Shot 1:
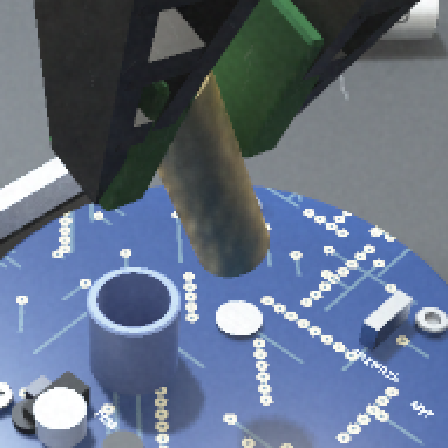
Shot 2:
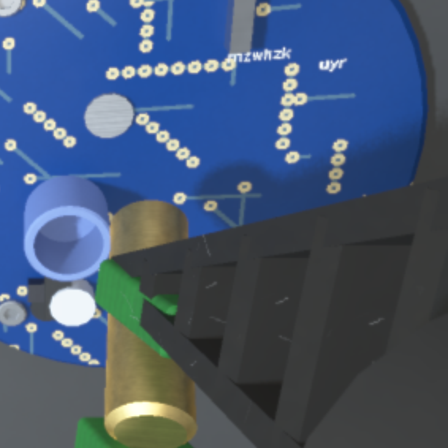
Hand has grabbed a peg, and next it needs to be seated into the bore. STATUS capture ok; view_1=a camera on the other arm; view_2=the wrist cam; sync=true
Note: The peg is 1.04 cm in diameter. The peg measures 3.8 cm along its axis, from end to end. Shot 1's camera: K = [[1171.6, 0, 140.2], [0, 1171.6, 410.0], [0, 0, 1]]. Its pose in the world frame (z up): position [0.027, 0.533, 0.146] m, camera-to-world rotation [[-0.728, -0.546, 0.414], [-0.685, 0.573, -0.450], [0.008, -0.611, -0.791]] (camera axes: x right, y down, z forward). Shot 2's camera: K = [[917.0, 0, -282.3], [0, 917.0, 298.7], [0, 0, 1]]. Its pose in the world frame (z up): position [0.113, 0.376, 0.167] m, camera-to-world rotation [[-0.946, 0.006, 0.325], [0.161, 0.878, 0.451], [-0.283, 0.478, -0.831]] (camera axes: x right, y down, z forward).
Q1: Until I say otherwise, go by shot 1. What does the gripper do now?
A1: Swing the peg's rear end 16 degrees to the right and 13 degrees further from the camera, pivoting on its leading end. Shift the peg 14 mm to the left. Then slide it straight in.
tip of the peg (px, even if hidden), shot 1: (234, 249)
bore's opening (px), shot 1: (133, 299)
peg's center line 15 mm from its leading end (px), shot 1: (209, 187)
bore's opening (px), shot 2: (68, 245)
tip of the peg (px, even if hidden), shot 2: (148, 220)
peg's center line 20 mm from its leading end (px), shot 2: (149, 324)
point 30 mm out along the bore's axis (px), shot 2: (75, 337)
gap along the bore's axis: 11 mm
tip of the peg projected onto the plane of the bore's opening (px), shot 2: (141, 192)
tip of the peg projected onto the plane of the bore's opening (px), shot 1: (229, 303)

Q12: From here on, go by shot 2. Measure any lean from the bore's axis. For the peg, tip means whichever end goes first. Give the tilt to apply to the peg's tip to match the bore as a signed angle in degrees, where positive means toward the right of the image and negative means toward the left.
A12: -7°
